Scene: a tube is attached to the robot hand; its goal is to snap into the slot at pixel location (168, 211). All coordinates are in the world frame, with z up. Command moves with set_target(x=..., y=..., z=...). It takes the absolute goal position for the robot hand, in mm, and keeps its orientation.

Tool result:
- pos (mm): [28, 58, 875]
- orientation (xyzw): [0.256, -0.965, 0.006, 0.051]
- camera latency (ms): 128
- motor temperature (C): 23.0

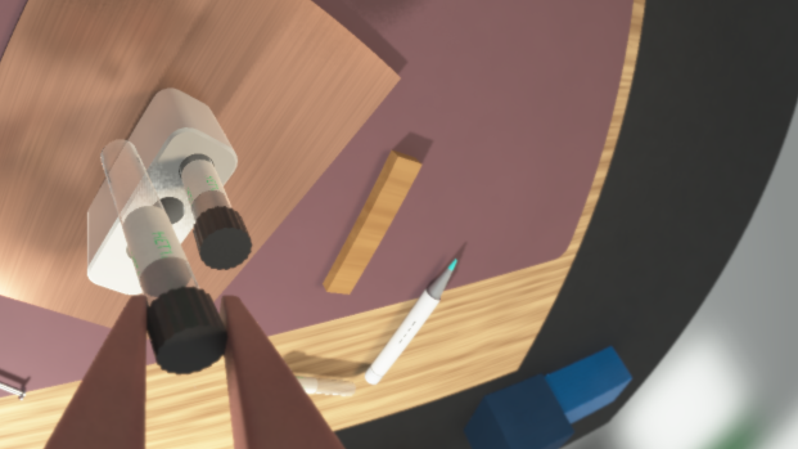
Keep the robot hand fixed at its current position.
set_target(x=28, y=58, z=875)
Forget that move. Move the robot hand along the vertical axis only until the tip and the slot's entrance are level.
set_target(x=28, y=58, z=870)
